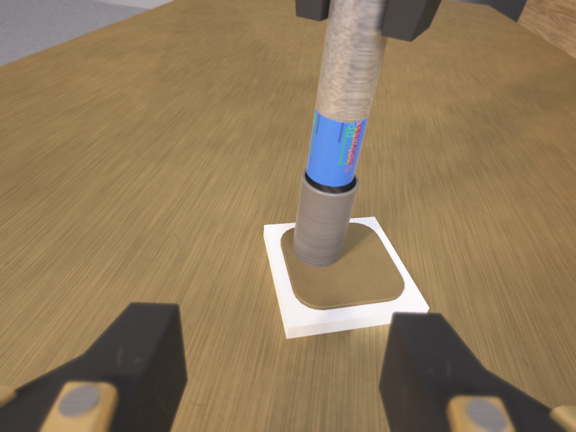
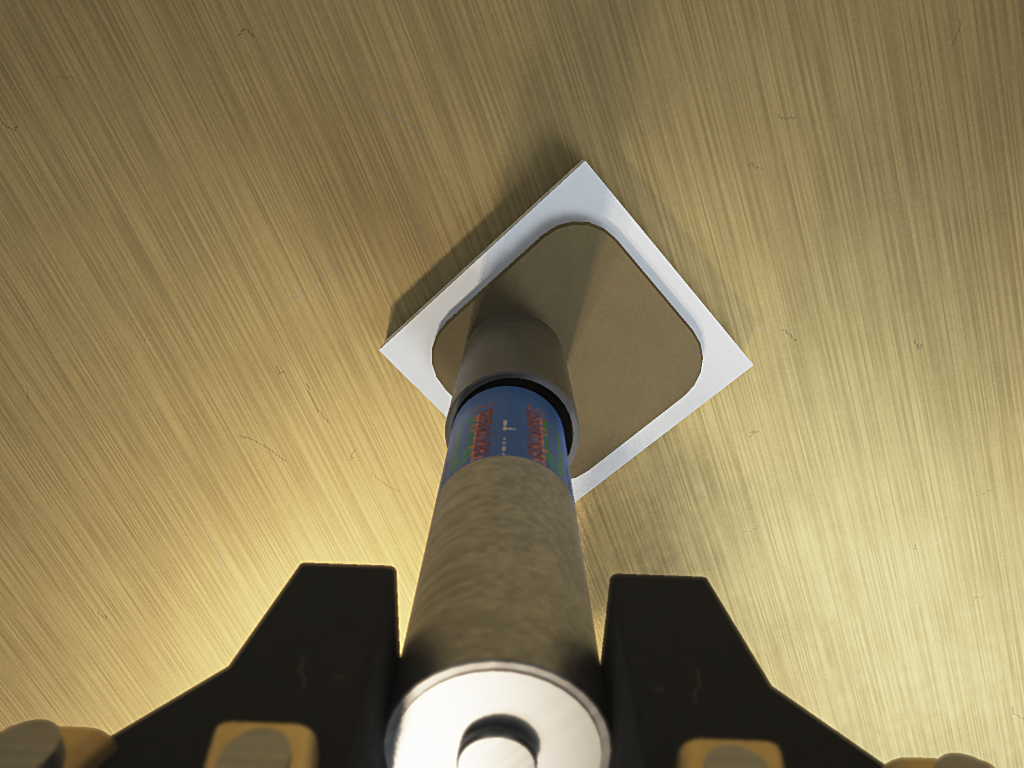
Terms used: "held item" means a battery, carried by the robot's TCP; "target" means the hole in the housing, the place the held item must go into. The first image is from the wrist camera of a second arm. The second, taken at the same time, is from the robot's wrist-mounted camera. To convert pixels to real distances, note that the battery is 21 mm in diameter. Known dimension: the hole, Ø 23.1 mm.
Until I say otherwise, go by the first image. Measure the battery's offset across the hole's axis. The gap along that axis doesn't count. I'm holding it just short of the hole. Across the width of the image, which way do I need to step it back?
To the right.
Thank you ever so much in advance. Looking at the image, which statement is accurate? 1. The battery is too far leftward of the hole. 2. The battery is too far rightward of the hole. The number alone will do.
1
